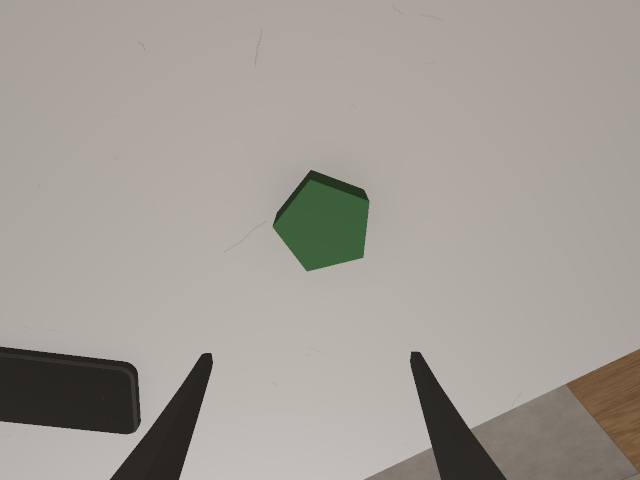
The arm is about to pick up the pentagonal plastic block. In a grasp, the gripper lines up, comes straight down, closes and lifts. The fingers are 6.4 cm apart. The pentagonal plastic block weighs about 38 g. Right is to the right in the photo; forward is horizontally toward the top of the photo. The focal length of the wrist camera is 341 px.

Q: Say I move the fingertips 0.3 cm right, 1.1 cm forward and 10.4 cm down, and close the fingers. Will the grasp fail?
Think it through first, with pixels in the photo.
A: Open fingertips: [265, 215] and [374, 215]
Their height above the table: 0.3 cm
Way in: clear.
The fingers overlap it by 2.0 cm from their tips.
Width at the pads: 5.0 cm
Once gripped, the pads press on it head-on.
Weight: about 38 g
Center of mass: [324, 221], 0.4 cm horizontally from the middle of where it's gripped
The pads can hold that.
Answer: No

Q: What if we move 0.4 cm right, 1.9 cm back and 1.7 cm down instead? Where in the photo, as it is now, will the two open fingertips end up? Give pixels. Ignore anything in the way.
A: [241, 364] and [405, 363]

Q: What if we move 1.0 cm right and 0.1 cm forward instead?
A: [243, 354] and [442, 353]

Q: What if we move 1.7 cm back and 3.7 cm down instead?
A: [240, 326] and [385, 325]

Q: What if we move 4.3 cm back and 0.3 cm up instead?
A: [224, 456] and [400, 454]

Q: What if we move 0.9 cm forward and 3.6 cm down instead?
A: [234, 276] and [390, 276]

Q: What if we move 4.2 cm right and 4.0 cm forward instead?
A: [348, 244] and [579, 243]

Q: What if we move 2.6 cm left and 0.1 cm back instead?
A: [132, 360] and [330, 359]
